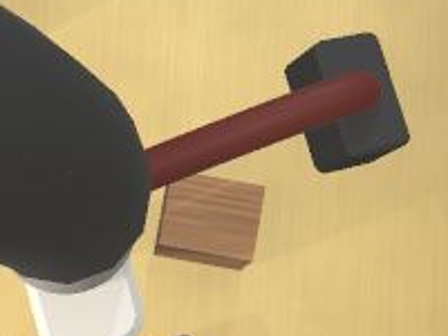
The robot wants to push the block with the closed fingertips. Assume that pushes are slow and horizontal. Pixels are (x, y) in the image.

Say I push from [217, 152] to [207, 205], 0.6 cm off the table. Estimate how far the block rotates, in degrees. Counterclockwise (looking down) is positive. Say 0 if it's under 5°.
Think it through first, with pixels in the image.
In the image, it goes mostly down.
The center of mass is at [207, 222]. Projected to the push's height, it's at [204, 226].
The push's line passes through the center of mass.
Pushing down, through the center of mass, slides it with almost no turn.
Answer: 0
